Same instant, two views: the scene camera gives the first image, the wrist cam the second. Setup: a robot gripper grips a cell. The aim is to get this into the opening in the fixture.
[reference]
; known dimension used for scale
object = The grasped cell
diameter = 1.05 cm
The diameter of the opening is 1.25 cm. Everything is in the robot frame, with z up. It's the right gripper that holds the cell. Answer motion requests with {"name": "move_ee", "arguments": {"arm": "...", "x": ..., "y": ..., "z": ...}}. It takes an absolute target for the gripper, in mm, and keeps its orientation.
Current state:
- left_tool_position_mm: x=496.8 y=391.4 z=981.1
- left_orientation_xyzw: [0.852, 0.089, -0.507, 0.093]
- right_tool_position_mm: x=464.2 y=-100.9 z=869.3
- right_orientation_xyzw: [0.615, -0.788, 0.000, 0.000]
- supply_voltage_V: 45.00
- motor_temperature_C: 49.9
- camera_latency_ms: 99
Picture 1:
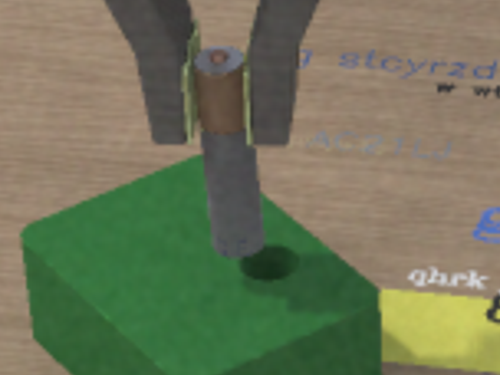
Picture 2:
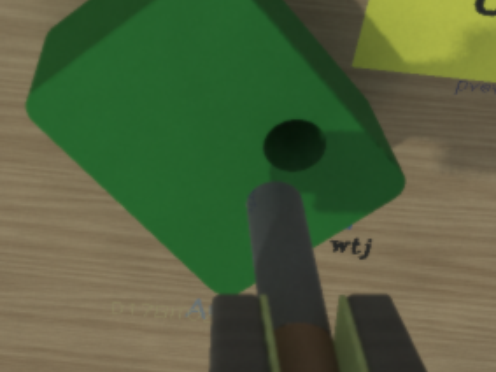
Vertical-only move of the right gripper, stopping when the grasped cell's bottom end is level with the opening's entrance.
{"name": "move_ee", "arguments": {"arm": "right", "x": 464.2, "y": -100.9, "z": 860.4}}
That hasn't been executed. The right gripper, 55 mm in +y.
{"name": "move_ee", "arguments": {"arm": "right", "x": 464.2, "y": -45.9, "z": 869.3}}
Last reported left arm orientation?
[0.852, 0.089, -0.507, 0.093]
